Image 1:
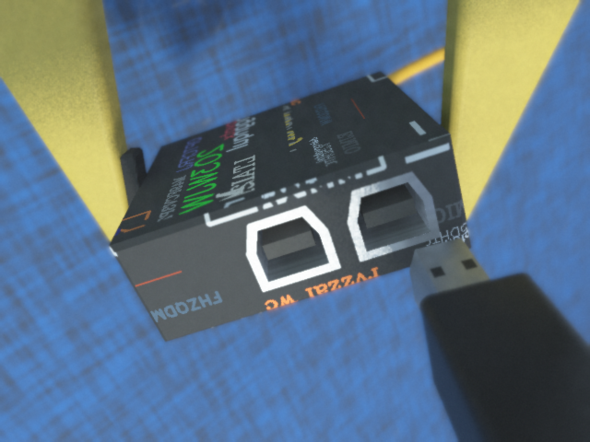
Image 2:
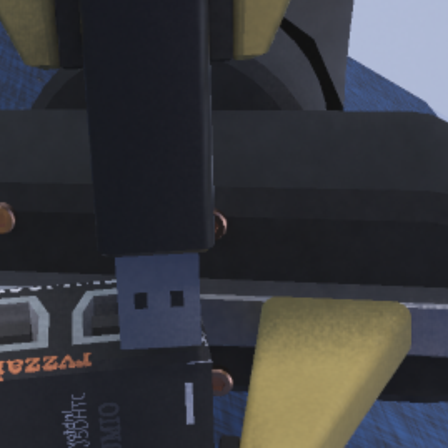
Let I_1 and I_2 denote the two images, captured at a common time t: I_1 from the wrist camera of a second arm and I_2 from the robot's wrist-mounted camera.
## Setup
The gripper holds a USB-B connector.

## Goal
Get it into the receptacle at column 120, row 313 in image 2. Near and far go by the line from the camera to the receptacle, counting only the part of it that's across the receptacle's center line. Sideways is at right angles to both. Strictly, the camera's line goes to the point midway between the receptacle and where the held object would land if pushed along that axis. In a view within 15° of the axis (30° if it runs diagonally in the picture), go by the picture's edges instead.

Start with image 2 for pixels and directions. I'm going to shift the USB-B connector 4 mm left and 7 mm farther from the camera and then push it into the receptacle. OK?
Not yet. Twist the USB-B connector 3.5° counterclockwise, as seen from its back end. Then make that move, and push it straight in.
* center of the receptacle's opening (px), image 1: x=391, y=216
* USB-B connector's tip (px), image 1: x=441, y=267
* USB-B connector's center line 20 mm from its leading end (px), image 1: x=512, y=387
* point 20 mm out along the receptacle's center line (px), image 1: x=443, y=318
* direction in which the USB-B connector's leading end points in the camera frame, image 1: [-0.06, -0.46, 0.88]
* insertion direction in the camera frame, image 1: [-0.06, -0.46, 0.88]
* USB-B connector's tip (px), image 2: x=160, y=327
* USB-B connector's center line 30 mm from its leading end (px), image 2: x=146, y=49
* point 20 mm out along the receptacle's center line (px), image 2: x=109, y=148
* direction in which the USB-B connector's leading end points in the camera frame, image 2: [0.04, 0.95, 0.32]
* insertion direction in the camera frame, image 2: [0.04, 0.95, 0.32]
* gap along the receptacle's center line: 3 mm
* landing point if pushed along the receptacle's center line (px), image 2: x=161, y=351
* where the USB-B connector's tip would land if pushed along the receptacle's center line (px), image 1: x=433, y=255
